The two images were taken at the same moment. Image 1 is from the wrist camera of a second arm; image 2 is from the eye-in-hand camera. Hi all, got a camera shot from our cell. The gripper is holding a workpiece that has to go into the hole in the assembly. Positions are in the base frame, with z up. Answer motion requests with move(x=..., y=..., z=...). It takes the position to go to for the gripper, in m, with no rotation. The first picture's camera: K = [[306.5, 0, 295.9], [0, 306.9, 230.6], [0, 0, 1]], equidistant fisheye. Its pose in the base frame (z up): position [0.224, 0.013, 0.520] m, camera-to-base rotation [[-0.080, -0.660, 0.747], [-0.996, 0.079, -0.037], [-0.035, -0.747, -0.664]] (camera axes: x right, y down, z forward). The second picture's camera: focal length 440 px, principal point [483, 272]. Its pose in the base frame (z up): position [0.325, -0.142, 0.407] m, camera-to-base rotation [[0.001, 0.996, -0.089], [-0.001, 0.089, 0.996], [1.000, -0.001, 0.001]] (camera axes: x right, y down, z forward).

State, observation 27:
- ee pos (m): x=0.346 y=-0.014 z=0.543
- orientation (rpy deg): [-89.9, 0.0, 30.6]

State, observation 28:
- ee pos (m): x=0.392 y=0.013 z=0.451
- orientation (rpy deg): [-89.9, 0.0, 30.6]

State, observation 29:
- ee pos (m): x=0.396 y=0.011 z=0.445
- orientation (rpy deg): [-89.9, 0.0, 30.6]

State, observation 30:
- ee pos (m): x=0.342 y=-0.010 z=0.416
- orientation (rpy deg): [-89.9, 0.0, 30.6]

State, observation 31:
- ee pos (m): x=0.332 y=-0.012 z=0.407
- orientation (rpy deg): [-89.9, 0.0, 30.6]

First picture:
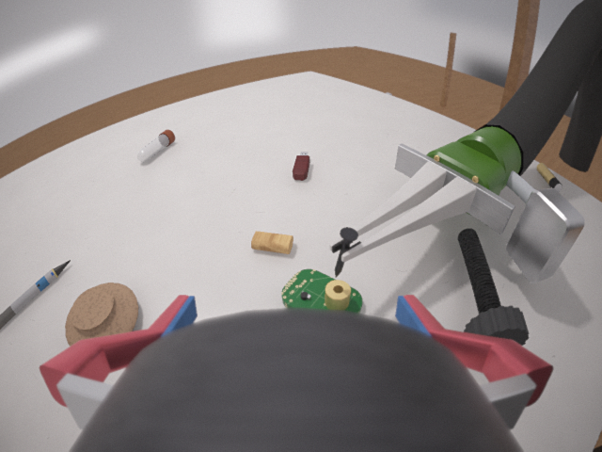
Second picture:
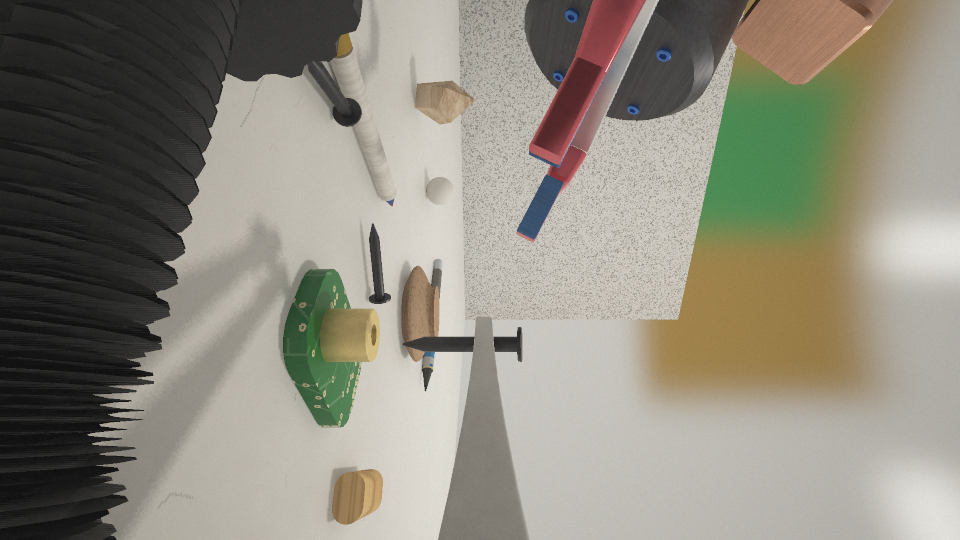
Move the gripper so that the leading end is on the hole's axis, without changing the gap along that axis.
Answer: move(x=0.329, y=-0.014, z=0.407)

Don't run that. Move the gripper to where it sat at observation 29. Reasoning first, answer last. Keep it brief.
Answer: Now at x=0.332 y=-0.012 z=0.407
Move by x=0.064 y=0.023 z=0.038
x: 0.332 + 0.064 = 0.396
y: -0.012 + 0.023 = 0.011
z: 0.407 + 0.038 = 0.445
=> move(x=0.396, y=0.011, z=0.445)
